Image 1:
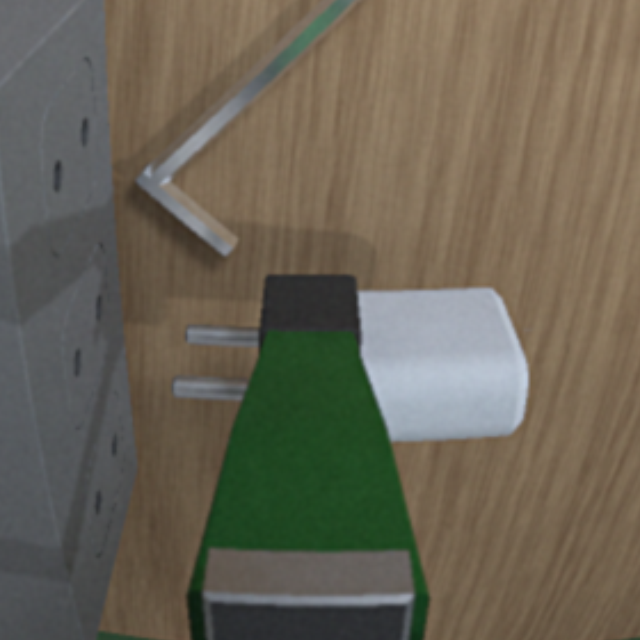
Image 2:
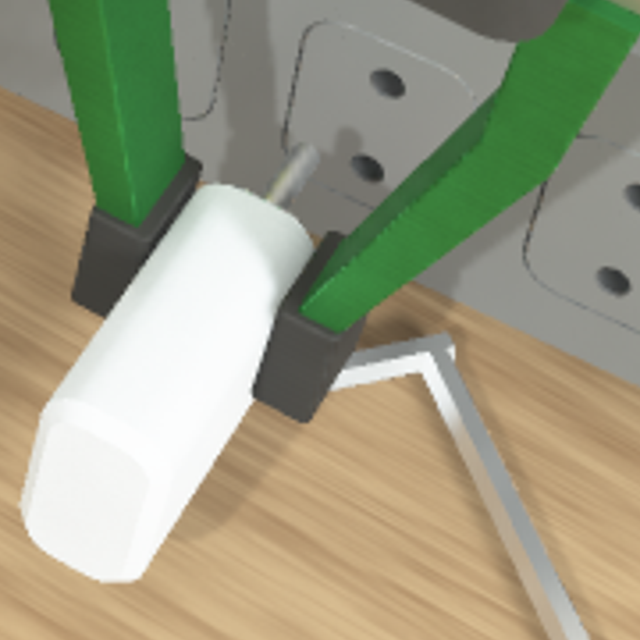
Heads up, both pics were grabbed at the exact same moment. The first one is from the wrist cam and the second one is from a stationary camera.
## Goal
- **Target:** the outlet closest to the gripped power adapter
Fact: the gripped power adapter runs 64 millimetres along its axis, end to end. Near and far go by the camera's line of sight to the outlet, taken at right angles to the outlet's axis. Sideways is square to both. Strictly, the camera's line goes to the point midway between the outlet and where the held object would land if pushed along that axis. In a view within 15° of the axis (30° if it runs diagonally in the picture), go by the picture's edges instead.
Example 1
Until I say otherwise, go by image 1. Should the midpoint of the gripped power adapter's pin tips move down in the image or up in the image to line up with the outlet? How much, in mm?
Up, 3 mm

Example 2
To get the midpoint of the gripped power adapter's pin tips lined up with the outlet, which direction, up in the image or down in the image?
Up

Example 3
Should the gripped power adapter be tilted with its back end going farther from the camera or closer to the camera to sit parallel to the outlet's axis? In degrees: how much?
Farther, 0.6 deg

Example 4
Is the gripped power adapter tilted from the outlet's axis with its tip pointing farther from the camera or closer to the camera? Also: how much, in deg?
Farther, 0.6 deg

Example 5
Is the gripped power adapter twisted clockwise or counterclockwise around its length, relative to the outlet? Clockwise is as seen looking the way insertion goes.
Clockwise

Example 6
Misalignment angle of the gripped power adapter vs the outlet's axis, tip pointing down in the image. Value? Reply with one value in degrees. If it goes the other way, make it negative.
0.3

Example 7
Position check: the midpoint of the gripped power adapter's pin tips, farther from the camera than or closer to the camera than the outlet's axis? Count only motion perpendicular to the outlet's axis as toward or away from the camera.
Farther

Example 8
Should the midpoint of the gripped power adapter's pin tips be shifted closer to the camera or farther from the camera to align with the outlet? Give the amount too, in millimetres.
Closer, 4 mm
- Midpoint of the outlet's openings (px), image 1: x=88, y=334
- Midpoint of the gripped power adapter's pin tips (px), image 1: x=180, y=358
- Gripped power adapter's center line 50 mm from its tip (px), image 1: x=438, y=361
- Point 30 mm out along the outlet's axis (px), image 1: x=243, y=345
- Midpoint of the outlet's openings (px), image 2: x=377, y=127
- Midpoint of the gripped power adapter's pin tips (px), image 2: x=294, y=193
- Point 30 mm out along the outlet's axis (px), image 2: x=287, y=259
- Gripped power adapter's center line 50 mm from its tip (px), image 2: x=135, y=430
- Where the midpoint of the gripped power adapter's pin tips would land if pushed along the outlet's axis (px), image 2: x=346, y=117
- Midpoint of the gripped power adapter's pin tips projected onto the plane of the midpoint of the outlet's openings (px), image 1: x=92, y=350
